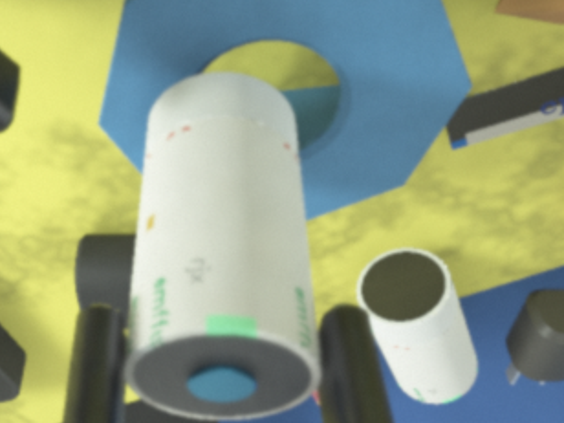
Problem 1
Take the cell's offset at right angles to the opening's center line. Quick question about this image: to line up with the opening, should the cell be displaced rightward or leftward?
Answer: It should be displaced rightward.
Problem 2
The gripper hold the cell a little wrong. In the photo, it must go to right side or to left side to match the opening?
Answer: Right side
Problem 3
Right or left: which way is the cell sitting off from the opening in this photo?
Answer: left
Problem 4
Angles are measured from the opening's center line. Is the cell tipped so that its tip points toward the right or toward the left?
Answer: Its tip points toward the right.
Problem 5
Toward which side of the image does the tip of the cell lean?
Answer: Right
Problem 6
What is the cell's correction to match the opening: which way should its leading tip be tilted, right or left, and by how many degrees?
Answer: Left, 2 degrees
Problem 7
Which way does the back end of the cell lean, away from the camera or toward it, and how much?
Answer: Away from the camera, 2 degrees.
